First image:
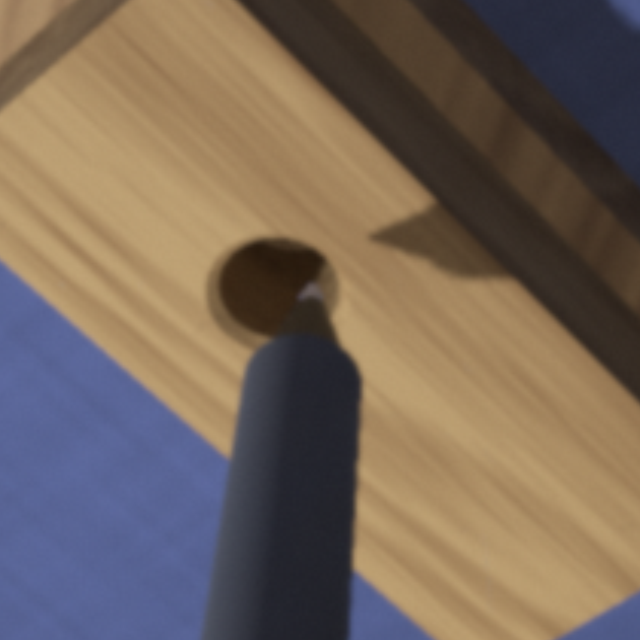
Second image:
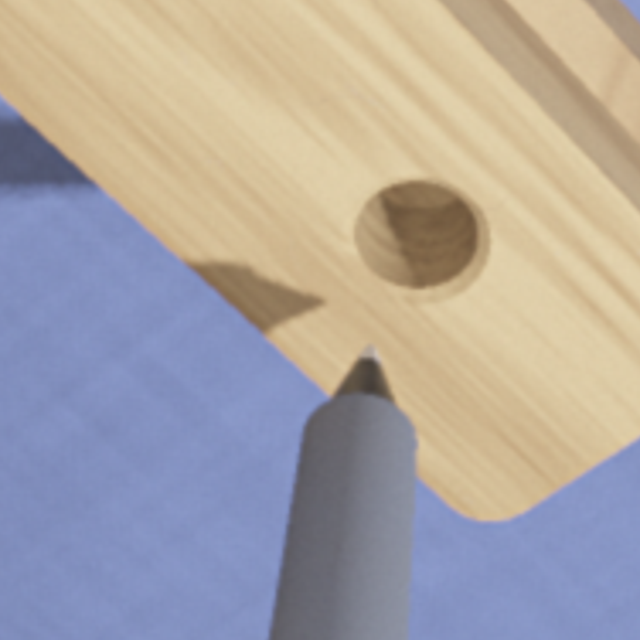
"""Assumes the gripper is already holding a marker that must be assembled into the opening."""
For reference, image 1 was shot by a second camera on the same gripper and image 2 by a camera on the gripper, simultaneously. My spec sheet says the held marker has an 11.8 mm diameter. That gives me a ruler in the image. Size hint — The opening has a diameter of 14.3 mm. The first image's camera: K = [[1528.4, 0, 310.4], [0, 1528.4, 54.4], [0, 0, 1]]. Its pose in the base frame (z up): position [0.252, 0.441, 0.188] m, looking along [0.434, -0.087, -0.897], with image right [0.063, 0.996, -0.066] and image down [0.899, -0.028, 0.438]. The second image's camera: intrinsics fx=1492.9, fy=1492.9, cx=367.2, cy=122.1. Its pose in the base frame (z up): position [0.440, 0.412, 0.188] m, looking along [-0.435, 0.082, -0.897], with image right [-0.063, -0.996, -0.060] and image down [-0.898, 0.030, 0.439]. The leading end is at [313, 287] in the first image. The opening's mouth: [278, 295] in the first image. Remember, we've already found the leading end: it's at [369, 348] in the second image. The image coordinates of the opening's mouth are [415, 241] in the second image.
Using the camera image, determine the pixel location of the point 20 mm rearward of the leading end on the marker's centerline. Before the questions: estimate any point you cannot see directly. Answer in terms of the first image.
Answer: [300, 407]
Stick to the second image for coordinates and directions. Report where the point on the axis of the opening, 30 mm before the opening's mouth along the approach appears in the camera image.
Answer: [406, 402]
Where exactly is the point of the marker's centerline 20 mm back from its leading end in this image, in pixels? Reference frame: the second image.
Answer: [357, 465]
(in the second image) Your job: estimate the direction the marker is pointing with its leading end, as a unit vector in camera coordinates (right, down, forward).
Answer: [0.06, -0.44, 0.90]
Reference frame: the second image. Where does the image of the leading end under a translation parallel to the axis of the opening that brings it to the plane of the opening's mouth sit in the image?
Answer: [374, 300]
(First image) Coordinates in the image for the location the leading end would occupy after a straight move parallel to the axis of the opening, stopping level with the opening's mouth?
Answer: [318, 238]
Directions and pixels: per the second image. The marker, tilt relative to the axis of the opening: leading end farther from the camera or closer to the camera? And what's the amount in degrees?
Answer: 0°
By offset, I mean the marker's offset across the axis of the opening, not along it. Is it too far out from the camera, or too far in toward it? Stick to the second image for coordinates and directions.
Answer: Too far out from the camera, 8.3 mm.
